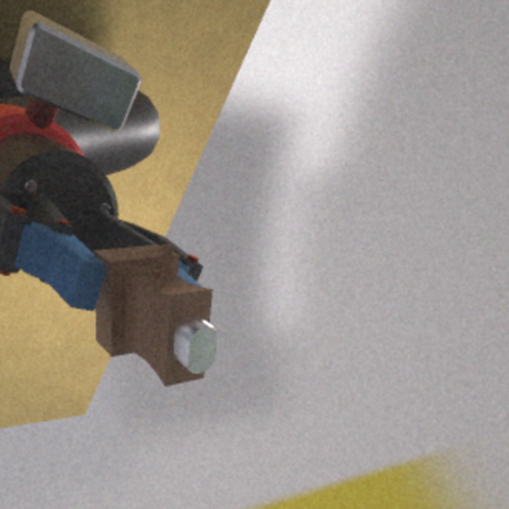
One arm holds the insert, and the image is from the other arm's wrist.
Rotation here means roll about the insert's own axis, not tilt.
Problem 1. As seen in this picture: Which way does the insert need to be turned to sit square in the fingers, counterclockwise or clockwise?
clockwise
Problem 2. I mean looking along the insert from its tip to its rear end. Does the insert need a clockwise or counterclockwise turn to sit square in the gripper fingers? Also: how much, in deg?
18 degrees clockwise
